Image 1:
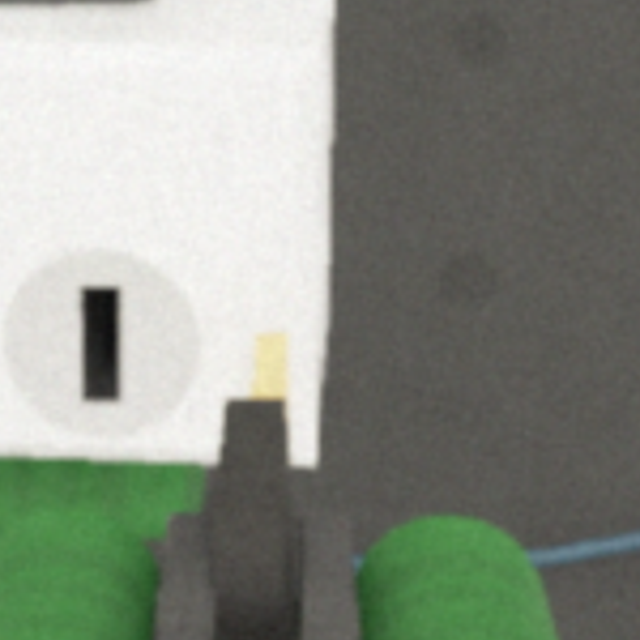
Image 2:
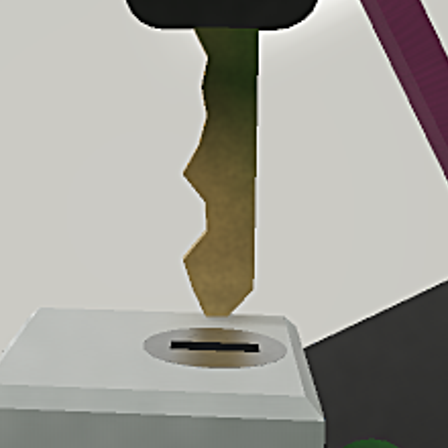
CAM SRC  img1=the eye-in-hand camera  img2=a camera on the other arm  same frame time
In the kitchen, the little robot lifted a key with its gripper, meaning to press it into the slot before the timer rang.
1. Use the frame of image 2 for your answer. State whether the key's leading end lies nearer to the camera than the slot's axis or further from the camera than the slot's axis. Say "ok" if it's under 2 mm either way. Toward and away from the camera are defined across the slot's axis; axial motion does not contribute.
further
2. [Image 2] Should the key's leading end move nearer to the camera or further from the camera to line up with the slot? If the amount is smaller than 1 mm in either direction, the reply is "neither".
nearer
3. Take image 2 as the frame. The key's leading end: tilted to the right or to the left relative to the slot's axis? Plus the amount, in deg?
right, 1 deg
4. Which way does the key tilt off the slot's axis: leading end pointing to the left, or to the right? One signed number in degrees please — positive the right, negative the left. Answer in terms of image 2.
1
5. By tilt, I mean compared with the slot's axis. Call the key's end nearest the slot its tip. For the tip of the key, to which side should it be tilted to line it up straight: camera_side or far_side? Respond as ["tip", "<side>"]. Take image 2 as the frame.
["tip", "far_side"]
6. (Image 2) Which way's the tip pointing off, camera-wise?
Toward the camera.
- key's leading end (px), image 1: (274, 353)
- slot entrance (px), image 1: (101, 344)
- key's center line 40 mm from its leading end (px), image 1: (260, 636)
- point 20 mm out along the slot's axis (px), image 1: (56, 465)
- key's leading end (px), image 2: (215, 314)
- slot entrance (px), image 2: (214, 346)
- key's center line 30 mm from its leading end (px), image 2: (220, 32)
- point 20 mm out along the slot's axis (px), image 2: (220, 139)
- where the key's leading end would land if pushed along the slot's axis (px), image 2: (215, 316)
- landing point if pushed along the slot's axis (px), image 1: (274, 352)
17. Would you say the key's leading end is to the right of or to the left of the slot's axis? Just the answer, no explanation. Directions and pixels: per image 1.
right
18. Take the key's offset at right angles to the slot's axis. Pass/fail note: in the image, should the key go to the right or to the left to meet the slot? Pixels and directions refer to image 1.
To the left
